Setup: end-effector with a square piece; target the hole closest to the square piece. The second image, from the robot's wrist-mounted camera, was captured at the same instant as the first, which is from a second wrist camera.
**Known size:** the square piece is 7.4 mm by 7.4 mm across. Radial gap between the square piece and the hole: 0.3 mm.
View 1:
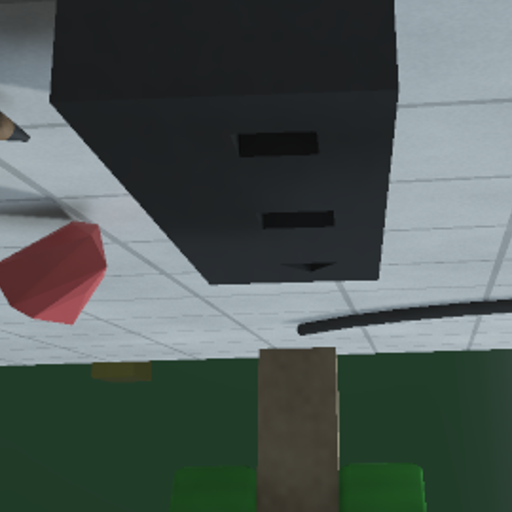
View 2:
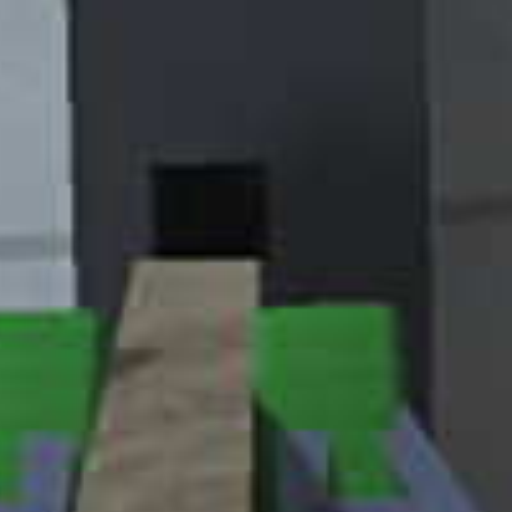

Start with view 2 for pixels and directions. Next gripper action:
Swing the square piece's back end 5° toward the top of the picture, pivoting on its tip. Move the square piece 4 mm toward the top of the picture. Then push it straight in.
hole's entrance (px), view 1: (296, 220)
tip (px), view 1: (299, 354)
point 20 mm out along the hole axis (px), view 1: (300, 416)
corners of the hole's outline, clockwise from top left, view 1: (255, 213), (333, 210), (335, 226), (262, 229)
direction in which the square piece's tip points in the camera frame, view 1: [-0.01, -0.90, 0.44]
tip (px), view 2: (198, 317)
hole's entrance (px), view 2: (209, 219)
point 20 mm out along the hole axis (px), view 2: (195, 284)
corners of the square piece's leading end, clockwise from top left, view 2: (135, 262), (257, 260), (260, 372), (140, 373)
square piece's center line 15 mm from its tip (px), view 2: (187, 405)
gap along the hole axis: 14 mm
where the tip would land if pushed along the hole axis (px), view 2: (208, 268)
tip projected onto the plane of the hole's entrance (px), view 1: (296, 213)
